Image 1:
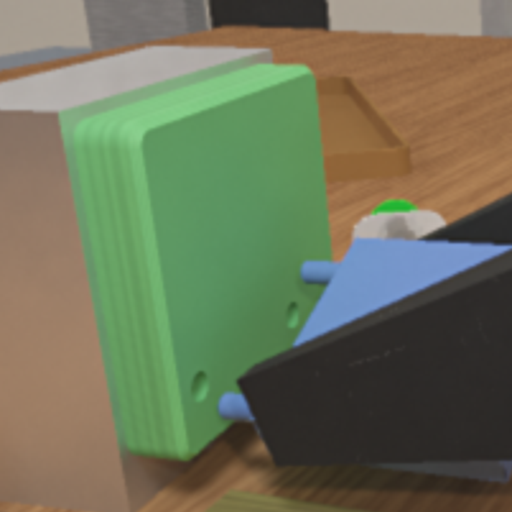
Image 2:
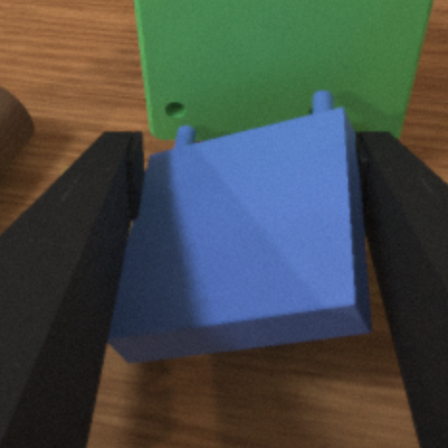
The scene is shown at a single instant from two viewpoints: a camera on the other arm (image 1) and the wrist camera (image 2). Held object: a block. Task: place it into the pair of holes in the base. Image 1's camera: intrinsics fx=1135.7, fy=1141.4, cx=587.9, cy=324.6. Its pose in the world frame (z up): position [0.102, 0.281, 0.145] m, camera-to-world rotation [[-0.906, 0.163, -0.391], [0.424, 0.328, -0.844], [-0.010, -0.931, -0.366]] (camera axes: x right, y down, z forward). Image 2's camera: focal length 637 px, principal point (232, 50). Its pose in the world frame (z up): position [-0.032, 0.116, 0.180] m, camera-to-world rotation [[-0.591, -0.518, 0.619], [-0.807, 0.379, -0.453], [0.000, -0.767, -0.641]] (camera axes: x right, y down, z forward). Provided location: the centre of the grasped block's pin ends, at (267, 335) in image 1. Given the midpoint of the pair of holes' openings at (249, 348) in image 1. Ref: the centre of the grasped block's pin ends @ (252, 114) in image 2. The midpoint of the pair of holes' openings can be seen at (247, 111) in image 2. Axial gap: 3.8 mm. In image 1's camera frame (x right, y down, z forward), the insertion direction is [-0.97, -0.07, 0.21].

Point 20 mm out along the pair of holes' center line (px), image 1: (332, 355)
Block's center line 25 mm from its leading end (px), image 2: (246, 183)
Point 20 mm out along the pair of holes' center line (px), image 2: (246, 164)
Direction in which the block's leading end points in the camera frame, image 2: [0.09, -0.62, 0.78]
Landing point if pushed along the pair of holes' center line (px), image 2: (252, 105)
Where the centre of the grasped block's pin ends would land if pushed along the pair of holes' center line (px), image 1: (251, 334)

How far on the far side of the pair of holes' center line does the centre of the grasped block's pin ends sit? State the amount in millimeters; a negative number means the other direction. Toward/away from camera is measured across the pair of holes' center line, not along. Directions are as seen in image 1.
0

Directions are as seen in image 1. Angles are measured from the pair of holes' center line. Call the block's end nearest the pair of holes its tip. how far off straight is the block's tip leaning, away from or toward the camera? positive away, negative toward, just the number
+4°

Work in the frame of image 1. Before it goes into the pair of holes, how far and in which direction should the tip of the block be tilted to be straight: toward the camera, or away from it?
4° toward the camera

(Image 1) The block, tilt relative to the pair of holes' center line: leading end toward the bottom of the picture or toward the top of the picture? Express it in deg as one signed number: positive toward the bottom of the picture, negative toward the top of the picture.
0

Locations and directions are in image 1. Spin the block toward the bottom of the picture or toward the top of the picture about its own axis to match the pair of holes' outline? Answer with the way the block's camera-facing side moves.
Up

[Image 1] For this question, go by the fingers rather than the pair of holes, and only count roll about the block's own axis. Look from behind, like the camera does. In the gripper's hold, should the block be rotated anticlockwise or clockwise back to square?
It should be rotated clockwise by 24 degrees.

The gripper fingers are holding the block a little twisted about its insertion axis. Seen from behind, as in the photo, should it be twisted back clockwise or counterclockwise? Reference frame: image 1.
Clockwise

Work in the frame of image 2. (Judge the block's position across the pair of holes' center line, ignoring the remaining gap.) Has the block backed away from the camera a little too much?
No

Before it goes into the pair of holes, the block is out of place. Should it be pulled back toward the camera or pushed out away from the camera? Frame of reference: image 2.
Pushed out
